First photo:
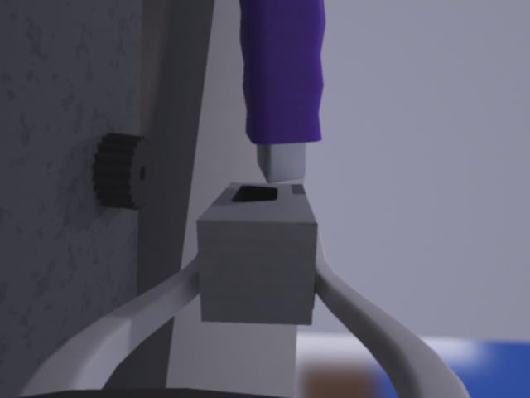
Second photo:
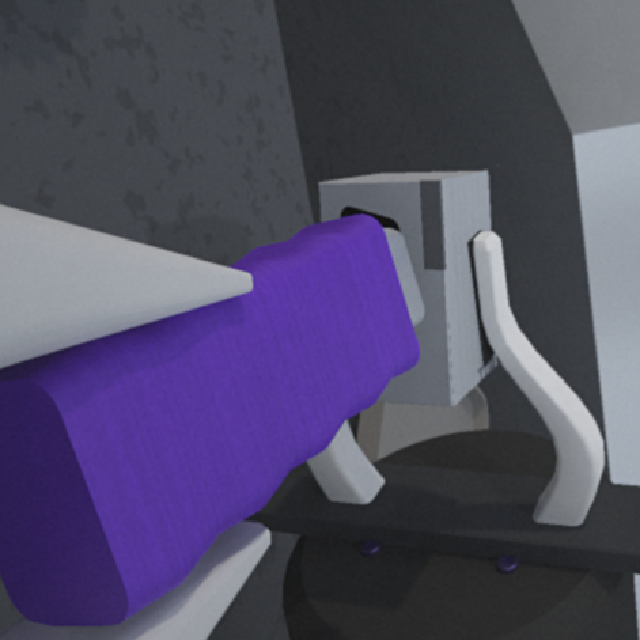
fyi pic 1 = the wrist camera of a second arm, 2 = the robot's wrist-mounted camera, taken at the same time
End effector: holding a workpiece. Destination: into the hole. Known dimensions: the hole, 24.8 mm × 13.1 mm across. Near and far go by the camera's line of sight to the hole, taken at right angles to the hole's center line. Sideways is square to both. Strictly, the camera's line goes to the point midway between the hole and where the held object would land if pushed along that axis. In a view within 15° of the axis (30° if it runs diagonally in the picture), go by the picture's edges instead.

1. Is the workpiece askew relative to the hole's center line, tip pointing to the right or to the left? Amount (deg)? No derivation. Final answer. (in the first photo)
3° right
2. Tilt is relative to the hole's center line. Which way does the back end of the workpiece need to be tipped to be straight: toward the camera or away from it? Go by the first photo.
The back end needs to be tipped away from the camera.
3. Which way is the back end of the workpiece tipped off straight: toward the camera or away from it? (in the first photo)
The back end is tipped toward the camera.
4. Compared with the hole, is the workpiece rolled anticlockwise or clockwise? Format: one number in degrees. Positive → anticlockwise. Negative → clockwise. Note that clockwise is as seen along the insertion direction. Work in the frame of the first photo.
11
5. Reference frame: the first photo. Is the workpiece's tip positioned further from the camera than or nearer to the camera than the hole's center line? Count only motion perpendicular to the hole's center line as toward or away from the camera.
Nearer
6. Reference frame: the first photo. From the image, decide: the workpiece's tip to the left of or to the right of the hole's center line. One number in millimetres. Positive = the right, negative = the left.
7.2
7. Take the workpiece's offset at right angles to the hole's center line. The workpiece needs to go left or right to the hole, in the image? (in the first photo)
Left
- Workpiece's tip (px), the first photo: x=280, y=171
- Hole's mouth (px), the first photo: x=256, y=193
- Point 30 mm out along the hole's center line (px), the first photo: x=257, y=92
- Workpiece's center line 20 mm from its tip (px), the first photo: x=279, y=102
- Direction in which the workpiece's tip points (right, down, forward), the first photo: [0.03, 0.93, 0.36]
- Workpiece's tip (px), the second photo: x=388, y=278
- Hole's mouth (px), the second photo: x=372, y=266
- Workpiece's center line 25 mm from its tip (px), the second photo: x=308, y=329
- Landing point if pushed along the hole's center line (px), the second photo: x=405, y=270
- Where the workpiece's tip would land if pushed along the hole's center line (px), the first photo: x=279, y=194
